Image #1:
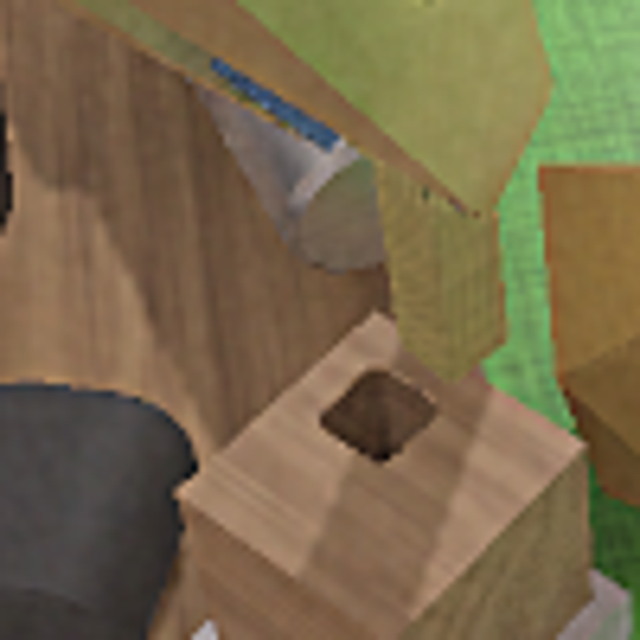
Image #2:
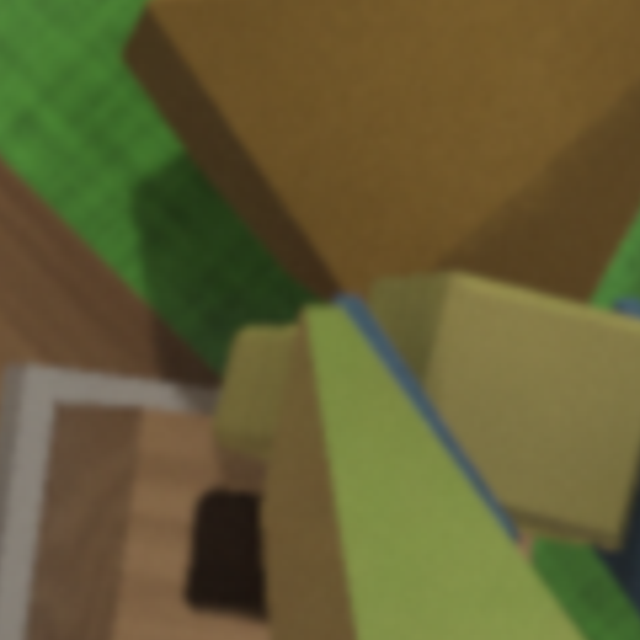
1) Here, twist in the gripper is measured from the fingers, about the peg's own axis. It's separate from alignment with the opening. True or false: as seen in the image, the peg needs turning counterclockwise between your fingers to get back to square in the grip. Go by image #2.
True
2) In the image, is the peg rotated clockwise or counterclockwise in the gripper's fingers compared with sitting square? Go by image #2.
clockwise
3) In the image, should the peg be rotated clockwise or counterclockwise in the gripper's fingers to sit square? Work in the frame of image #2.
counterclockwise
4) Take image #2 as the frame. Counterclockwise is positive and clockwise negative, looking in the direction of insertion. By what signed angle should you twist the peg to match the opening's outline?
+7.0°
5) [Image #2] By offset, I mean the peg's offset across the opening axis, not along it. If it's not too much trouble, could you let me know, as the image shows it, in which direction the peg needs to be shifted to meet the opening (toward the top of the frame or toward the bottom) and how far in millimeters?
Toward the bottom of the frame, 14.6 mm
